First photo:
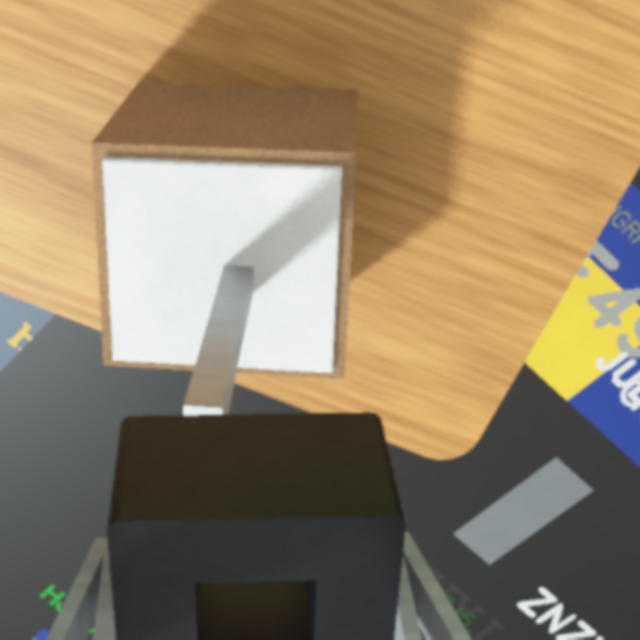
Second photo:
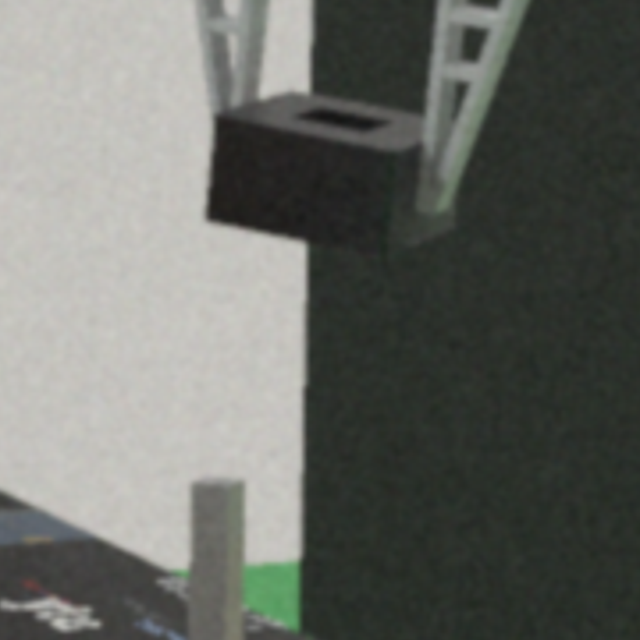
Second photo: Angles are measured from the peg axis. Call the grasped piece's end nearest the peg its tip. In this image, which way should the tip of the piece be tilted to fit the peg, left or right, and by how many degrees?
Right, 5 degrees
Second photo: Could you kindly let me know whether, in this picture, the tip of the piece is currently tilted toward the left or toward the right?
The tip is tilted toward the left.
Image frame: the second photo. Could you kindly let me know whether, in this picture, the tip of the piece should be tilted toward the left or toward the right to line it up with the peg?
The tip should be tilted toward the right.
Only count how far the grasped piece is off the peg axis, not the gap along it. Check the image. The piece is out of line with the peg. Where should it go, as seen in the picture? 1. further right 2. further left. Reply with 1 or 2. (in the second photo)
2
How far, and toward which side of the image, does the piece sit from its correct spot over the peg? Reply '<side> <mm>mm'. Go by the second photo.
right 21.1mm
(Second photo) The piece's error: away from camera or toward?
Away from the camera.
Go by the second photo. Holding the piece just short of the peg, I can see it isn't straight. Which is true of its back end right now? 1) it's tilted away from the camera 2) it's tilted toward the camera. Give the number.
2
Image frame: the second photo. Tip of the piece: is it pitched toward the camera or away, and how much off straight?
Away, 8°
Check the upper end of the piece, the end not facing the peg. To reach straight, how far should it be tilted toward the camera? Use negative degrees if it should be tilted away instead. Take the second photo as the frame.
-8°
